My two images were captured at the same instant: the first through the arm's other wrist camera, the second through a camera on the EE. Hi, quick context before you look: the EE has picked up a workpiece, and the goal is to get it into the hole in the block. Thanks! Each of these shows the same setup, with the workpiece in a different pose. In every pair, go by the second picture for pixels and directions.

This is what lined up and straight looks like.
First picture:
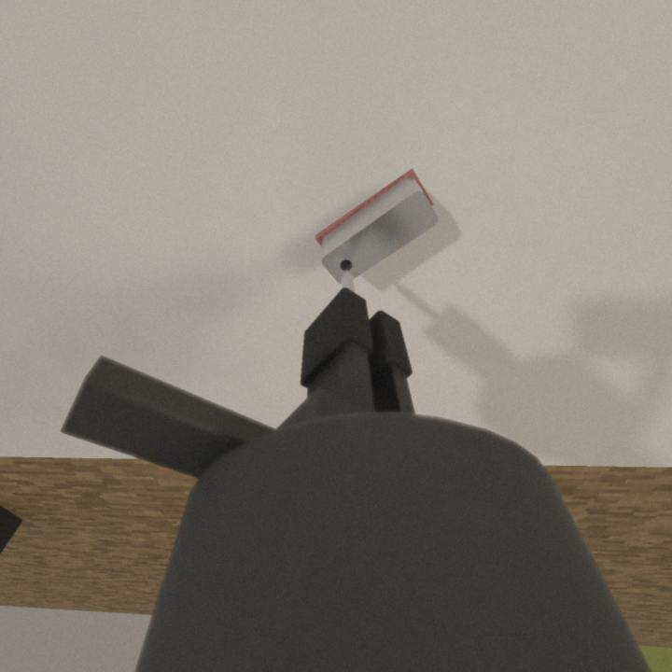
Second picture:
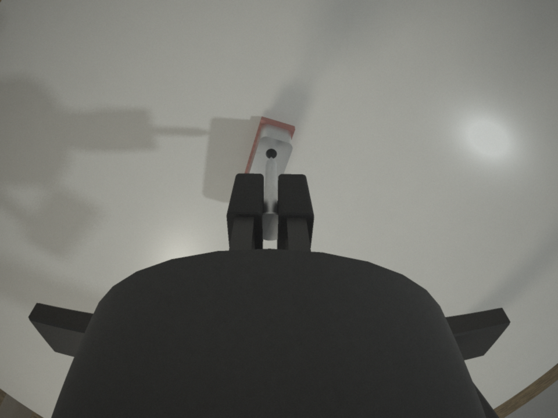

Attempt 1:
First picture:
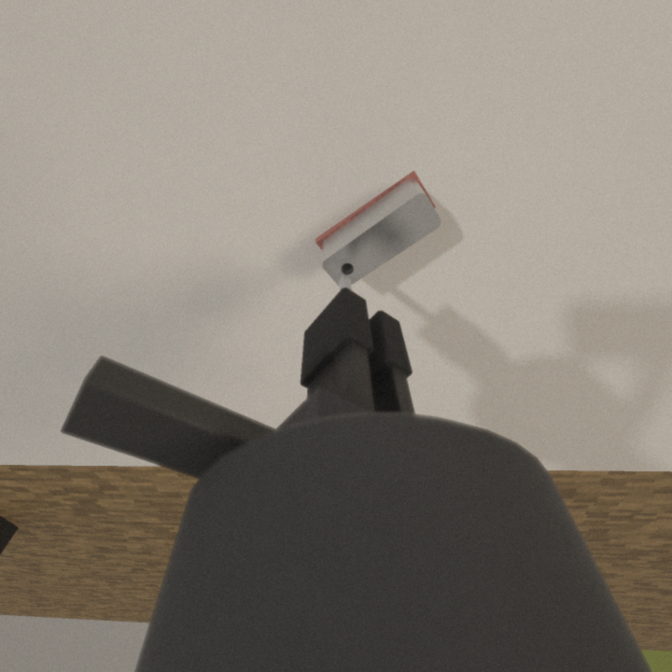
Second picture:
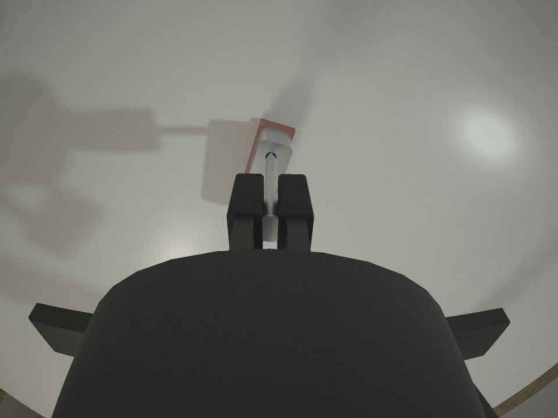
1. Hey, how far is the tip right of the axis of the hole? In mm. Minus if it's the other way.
0.1
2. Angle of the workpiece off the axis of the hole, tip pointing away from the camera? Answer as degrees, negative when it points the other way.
-2
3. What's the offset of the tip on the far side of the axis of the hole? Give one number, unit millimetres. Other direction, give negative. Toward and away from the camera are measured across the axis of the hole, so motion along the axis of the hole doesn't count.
-2.7
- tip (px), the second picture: (271, 153)
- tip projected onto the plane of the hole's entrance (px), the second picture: (271, 152)
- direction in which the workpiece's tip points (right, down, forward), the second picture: [-0.02, -0.58, 0.81]
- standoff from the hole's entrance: 1.2 mm

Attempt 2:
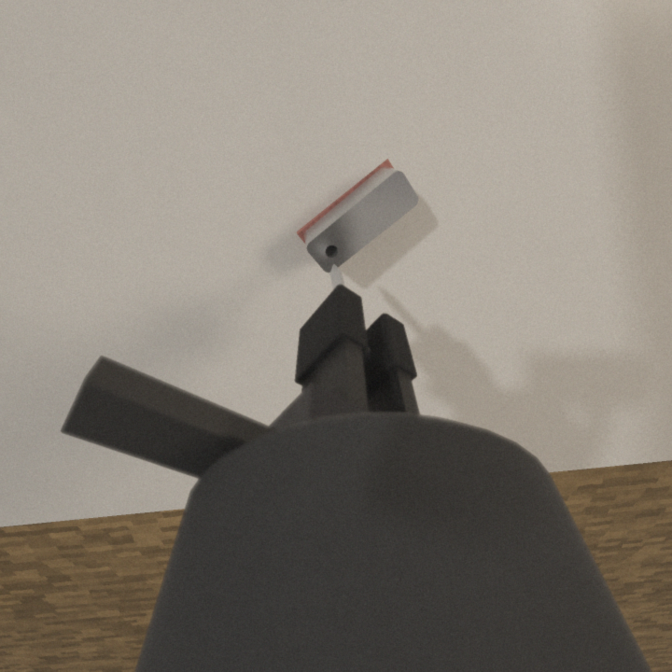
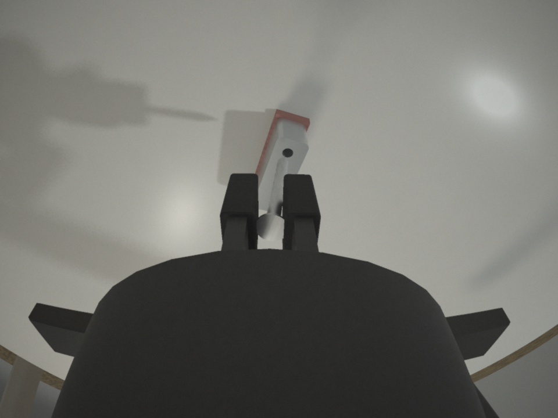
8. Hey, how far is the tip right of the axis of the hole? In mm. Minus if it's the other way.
-2.1
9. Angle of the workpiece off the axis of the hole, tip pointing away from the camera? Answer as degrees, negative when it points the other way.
10
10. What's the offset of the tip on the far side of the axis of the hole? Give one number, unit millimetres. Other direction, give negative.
-3.2
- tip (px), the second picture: (283, 156)
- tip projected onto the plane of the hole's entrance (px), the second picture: (283, 148)
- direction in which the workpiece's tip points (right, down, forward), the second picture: [0.08, -0.55, 0.83]
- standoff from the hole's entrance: 7.8 mm

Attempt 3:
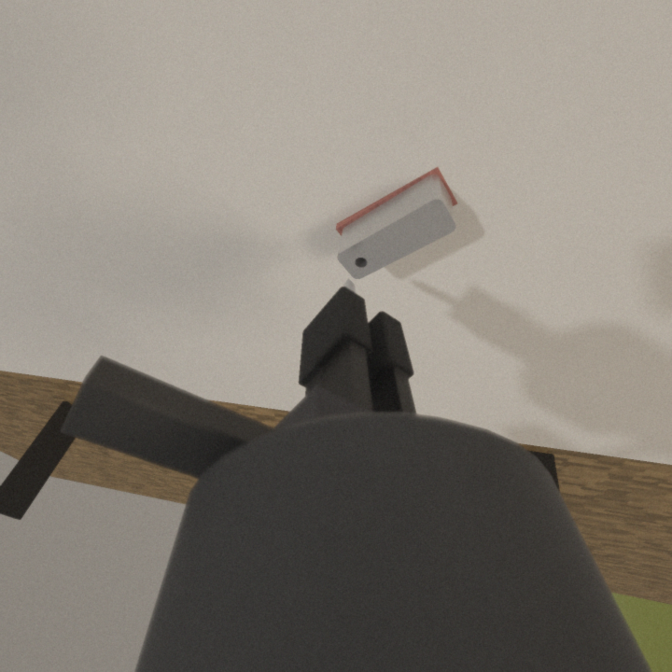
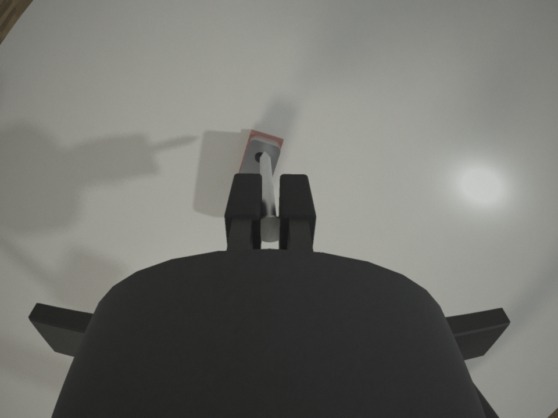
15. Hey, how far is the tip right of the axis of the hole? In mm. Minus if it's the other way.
2.8
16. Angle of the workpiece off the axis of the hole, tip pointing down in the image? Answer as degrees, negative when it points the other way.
-17
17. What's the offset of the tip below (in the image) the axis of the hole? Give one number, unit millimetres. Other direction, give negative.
-4.7
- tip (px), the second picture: (264, 152)
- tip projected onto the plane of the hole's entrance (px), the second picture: (264, 148)
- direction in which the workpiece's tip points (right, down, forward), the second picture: [-0.07, -0.60, 0.80]
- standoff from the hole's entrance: 10.5 mm

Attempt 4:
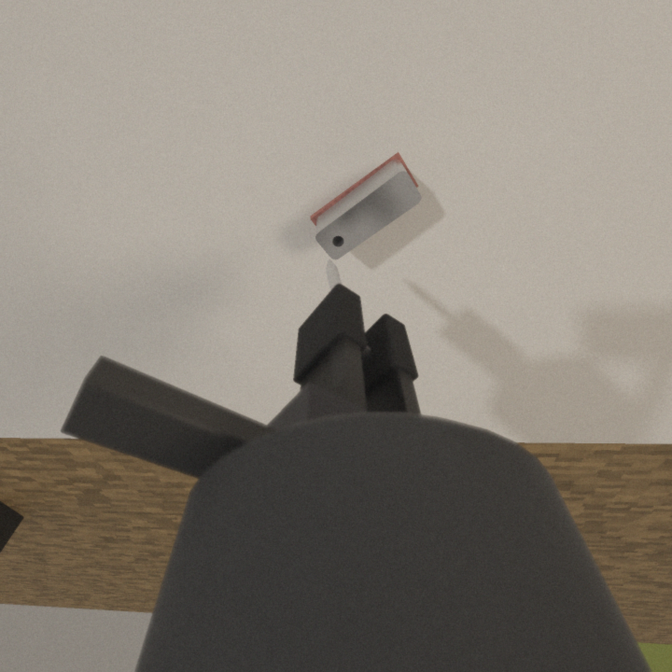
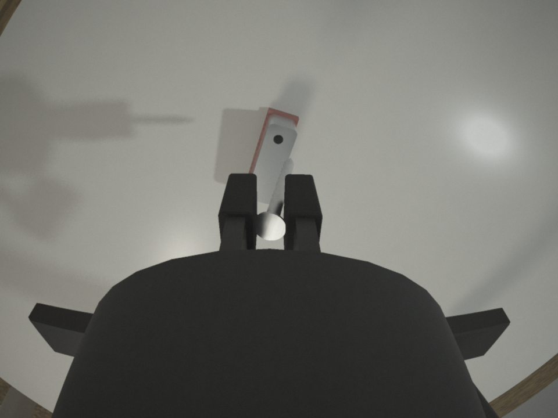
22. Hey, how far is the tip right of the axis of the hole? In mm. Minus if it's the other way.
5.9
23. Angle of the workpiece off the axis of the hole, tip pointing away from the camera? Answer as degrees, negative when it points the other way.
1
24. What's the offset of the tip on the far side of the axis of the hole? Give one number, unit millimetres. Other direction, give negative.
0.8
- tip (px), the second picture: (290, 158)
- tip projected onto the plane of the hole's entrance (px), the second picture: (288, 139)
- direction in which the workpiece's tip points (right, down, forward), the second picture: [0.15, -0.53, 0.83]
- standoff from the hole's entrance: 27.6 mm

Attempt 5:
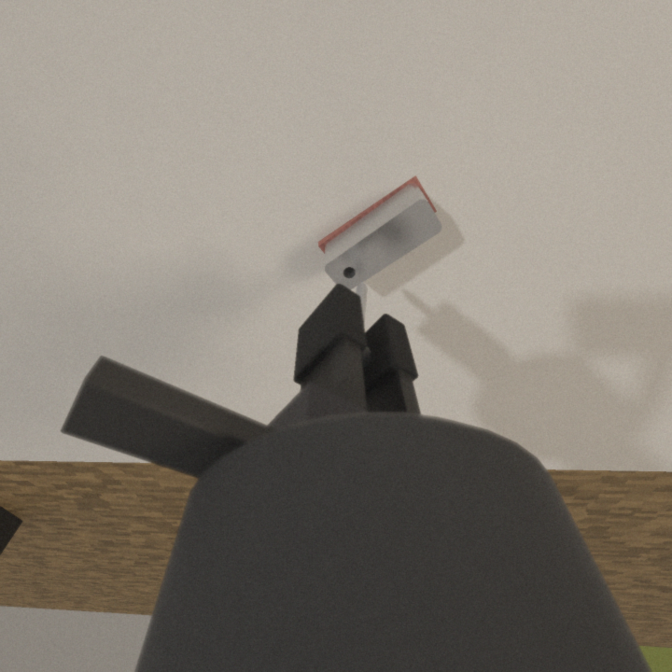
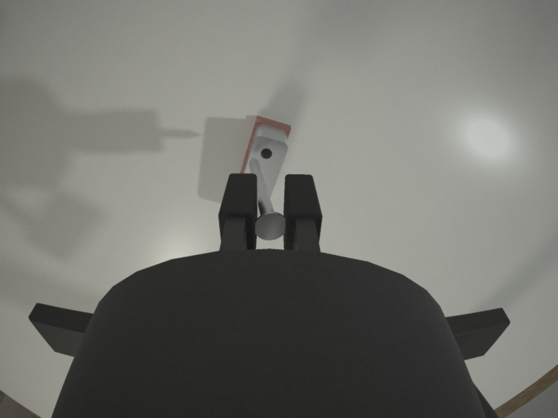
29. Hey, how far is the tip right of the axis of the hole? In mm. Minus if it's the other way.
-6.8
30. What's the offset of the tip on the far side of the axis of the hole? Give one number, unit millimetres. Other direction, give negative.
1.7
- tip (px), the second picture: (252, 157)
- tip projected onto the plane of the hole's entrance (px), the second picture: (253, 155)
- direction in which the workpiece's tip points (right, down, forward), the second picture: [-0.18, -0.54, 0.82]
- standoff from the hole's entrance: 3.0 mm
